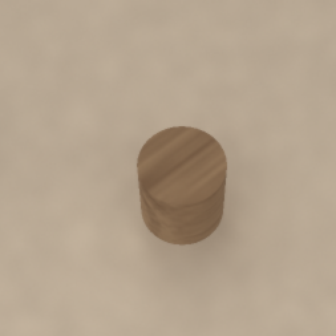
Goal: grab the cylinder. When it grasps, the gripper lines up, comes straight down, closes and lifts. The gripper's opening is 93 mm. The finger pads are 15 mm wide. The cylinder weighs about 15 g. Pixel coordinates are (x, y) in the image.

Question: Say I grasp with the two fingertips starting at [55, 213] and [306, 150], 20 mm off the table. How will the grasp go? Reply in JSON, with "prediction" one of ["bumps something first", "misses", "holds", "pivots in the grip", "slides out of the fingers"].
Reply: {"prediction": "holds"}
